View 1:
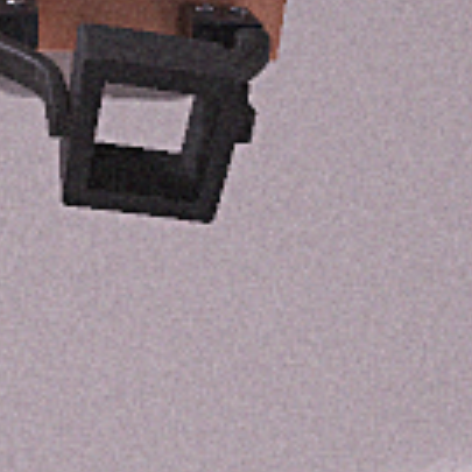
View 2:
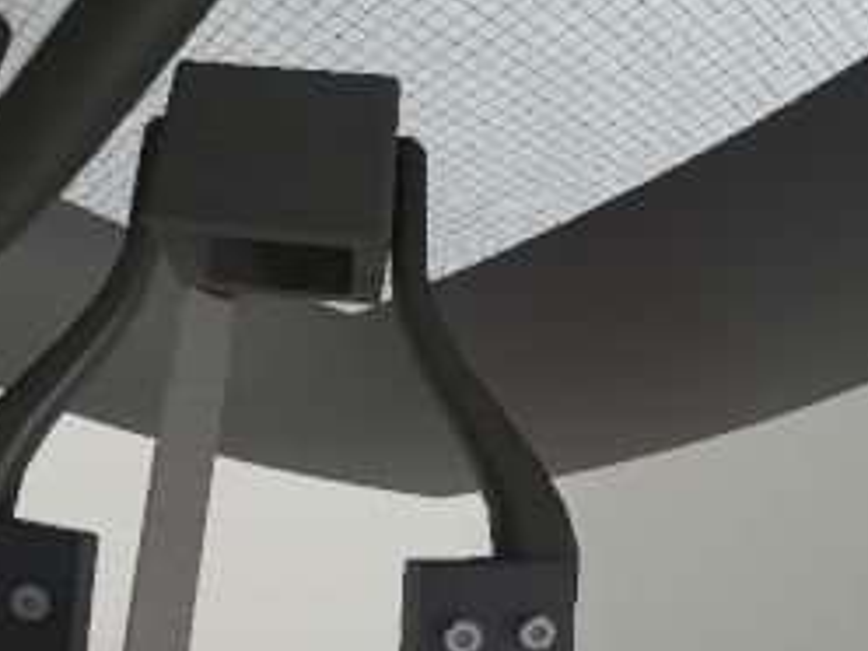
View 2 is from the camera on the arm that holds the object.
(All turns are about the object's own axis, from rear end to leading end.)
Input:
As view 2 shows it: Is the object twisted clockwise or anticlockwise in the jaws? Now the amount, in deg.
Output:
5.7 degrees anticlockwise
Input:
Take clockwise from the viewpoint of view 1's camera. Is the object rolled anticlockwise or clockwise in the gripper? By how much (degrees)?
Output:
5.7 degrees clockwise
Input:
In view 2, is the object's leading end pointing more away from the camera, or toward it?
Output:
away
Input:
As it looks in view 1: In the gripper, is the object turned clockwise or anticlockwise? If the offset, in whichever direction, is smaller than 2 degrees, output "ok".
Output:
clockwise
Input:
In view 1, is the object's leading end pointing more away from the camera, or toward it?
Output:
toward
